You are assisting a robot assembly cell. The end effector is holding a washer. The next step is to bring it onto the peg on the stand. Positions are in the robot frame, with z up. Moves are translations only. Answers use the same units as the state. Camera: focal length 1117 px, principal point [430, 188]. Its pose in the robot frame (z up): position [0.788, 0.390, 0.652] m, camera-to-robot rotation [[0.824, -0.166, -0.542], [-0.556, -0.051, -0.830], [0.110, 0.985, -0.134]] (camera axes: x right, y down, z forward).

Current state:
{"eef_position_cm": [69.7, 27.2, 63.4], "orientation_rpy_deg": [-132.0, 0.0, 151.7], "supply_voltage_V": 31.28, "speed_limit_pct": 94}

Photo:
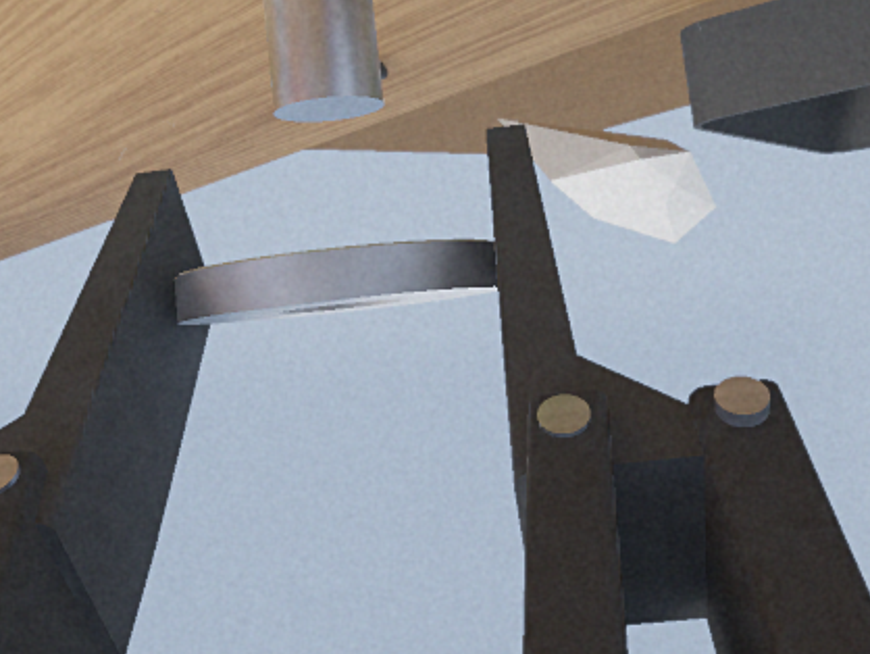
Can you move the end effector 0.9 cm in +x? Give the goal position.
[70.6, 27.2, 63.4]
